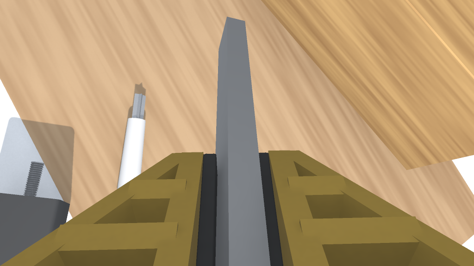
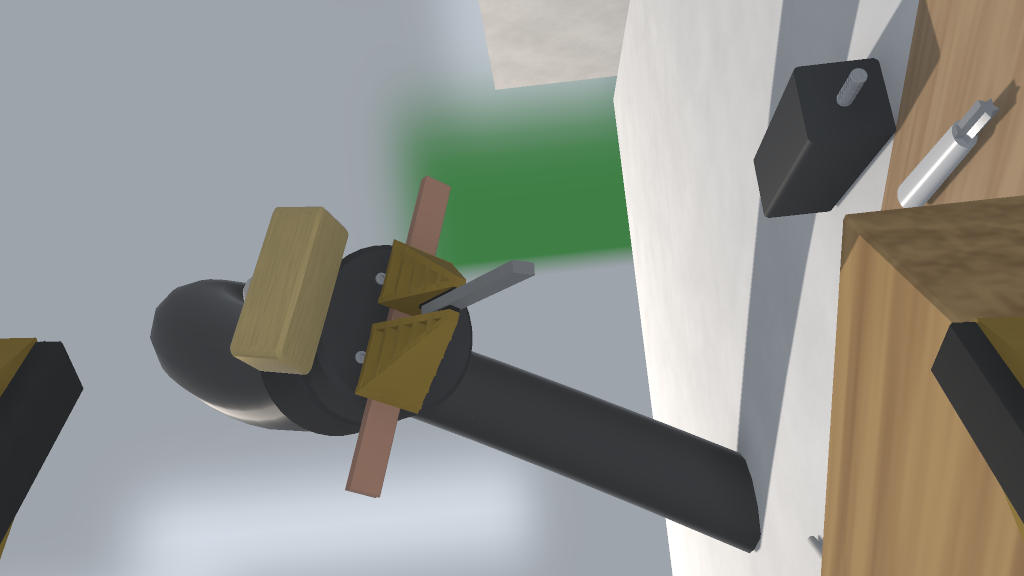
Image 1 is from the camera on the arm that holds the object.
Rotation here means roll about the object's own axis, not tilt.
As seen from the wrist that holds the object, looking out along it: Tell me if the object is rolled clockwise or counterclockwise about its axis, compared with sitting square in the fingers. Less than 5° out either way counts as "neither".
Clockwise
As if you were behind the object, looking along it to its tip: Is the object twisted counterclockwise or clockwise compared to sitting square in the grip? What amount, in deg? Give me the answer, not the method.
Clockwise, 15°
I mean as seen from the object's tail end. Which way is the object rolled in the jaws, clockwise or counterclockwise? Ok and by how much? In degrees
Clockwise, 15°
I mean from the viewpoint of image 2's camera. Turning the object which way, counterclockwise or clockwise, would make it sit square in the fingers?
Clockwise
